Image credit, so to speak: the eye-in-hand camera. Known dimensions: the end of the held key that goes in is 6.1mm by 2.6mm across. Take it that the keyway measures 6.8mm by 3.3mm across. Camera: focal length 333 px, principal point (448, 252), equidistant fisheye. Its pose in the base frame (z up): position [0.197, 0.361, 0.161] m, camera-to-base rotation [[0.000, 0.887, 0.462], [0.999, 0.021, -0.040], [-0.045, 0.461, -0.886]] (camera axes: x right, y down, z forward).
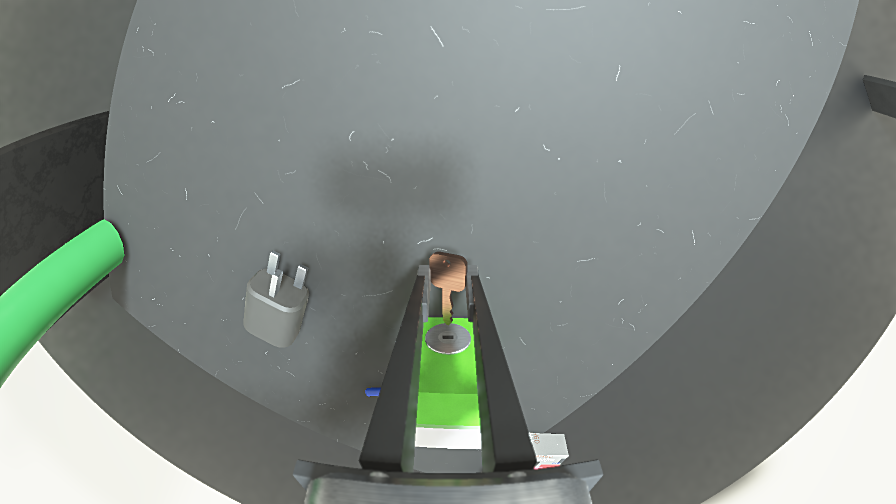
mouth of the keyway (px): (447, 337)
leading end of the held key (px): (448, 323)
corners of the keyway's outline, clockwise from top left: (442, 335), (453, 335), (453, 339), (442, 338)
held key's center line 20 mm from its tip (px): (448, 297)
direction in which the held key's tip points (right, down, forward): [0.00, 0.89, 0.46]
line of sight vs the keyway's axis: 48°
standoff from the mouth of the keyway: 1.12 cm
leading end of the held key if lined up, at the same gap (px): (447, 323)
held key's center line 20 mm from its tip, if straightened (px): (448, 297)
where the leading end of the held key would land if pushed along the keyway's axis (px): (448, 337)

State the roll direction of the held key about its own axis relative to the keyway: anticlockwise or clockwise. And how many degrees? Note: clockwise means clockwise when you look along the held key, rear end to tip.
Unclear from this view: somewhere between 29° clockwise and 7° anticlockwise. A closer look or another angle would help.

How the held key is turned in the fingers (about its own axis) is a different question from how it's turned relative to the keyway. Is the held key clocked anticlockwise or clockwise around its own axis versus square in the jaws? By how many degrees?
Hard to tell from this view: probably between 26° clockwise and 11° anticlockwise. A closer look or another angle would help.

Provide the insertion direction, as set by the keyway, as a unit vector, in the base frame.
[1.00, 0.00, 0.00]

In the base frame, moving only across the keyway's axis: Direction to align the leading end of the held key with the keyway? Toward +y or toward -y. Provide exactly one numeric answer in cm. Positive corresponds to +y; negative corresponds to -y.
-0.02

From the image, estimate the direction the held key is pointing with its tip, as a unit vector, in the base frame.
[1.00, 0.00, 0.00]
